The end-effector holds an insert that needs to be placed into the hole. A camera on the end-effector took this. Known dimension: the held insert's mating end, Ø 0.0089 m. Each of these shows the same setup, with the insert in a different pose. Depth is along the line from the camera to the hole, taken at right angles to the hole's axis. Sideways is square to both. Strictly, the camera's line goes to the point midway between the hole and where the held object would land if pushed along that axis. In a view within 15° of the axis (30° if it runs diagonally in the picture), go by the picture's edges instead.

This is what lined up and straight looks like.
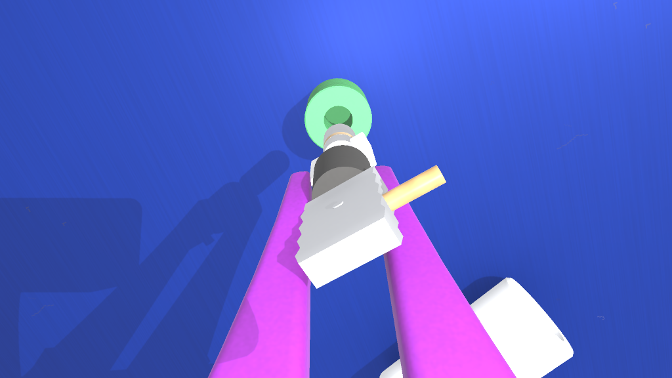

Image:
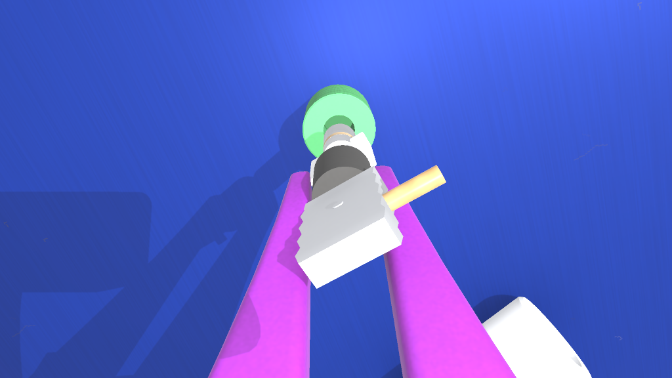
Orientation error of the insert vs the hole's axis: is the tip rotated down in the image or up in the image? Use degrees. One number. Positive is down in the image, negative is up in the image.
0.0
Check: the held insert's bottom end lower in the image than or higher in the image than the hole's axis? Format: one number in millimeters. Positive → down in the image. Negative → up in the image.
-0.1
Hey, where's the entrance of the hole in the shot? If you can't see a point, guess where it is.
x=339, y=130

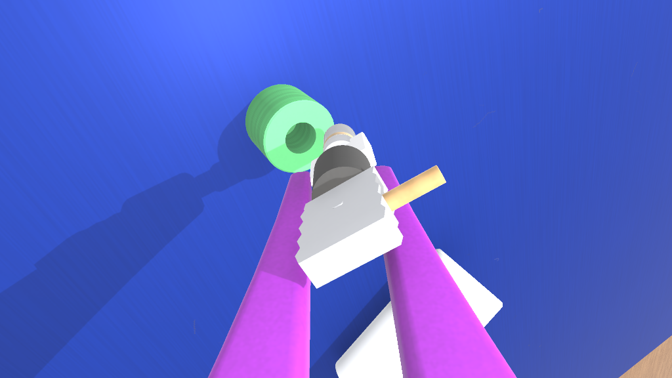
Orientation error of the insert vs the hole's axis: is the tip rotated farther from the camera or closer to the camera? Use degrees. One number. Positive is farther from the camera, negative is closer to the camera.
24.5
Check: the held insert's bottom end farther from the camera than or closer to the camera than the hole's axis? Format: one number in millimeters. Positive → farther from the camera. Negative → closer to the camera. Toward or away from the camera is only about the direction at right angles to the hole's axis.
5.7
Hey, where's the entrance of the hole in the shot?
x=300, y=138

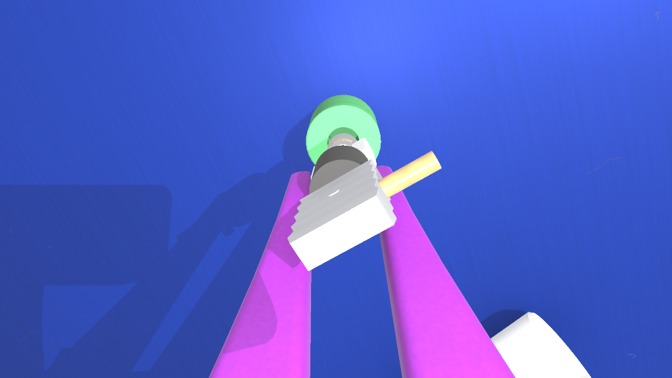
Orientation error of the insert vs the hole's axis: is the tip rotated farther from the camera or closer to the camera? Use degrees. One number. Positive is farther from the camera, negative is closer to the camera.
5.5
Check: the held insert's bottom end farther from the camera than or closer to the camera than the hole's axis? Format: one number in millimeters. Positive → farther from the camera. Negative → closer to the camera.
0.1
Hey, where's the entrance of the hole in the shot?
x=343, y=142

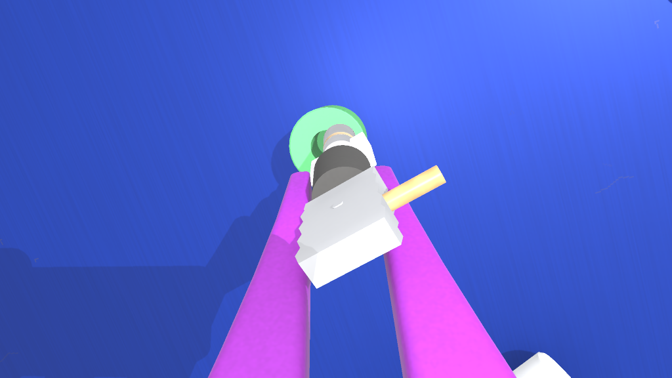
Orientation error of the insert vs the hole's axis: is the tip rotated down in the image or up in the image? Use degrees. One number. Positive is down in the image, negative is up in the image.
-9.3
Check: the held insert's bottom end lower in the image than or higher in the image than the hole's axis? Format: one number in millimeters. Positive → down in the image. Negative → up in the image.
-2.2
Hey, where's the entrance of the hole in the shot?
x=327, y=146
